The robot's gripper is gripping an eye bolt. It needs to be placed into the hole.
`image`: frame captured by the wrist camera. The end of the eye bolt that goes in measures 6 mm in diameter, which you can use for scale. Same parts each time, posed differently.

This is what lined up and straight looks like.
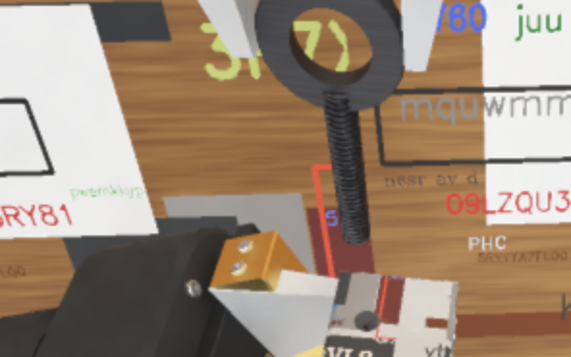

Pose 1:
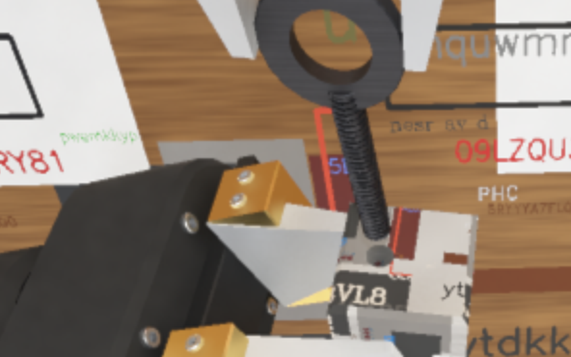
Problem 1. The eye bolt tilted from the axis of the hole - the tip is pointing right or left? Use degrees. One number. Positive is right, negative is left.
5
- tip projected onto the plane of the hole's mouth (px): (380, 262)

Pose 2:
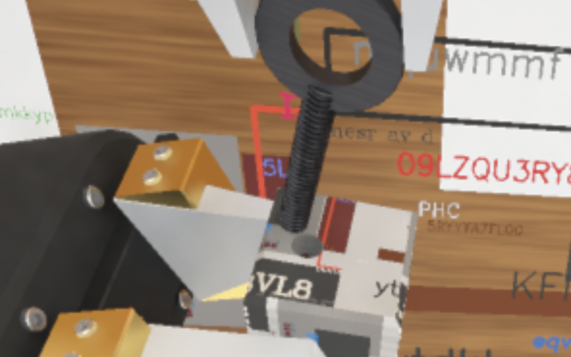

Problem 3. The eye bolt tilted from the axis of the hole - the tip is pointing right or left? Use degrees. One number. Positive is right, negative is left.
-11
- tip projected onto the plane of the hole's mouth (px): (293, 226)
